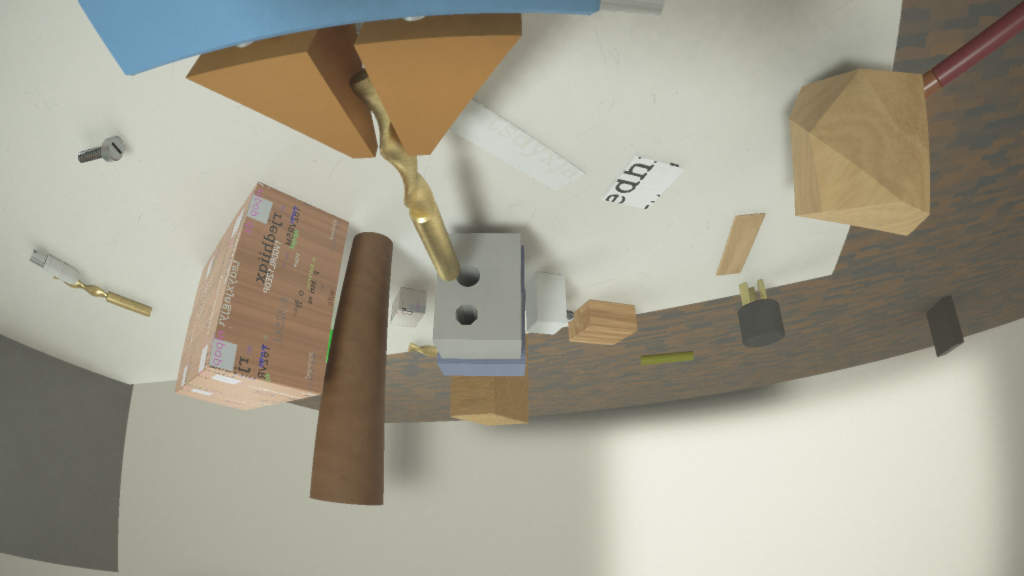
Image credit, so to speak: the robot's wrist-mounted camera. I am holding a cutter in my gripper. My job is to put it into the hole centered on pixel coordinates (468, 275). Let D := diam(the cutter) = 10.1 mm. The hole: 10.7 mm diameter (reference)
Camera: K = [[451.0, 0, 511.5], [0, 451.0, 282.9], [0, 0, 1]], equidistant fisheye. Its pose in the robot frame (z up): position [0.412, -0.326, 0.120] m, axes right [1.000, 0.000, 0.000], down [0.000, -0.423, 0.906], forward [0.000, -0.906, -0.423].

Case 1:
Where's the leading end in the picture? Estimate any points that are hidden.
[449, 271]

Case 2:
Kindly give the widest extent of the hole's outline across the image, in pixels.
24 px

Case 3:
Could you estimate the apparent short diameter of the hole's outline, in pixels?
21 px

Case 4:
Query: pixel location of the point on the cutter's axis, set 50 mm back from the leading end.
[421, 205]

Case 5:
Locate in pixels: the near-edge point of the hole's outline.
[470, 286]

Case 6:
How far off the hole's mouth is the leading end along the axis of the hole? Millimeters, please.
7.4 mm

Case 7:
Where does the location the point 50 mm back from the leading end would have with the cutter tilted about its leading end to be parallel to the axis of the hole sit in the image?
[431, 204]

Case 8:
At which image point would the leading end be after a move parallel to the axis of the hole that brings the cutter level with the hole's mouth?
[451, 278]

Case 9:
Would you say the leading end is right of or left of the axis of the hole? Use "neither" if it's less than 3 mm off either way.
left

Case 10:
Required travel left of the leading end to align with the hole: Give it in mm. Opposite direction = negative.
-7.4

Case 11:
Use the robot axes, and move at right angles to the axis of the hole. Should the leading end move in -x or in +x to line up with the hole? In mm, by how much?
+x, 7.2 mm

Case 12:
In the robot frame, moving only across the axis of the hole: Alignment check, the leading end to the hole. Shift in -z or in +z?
-z

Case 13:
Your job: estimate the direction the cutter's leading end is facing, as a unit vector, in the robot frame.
[0.07, -1.00, 0.00]

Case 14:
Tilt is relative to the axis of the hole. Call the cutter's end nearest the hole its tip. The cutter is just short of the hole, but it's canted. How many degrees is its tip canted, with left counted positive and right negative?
-4°

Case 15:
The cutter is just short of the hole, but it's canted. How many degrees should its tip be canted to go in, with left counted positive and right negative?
+4°

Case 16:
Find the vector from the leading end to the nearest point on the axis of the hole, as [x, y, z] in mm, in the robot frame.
[7.2, 0.0, -1.4]
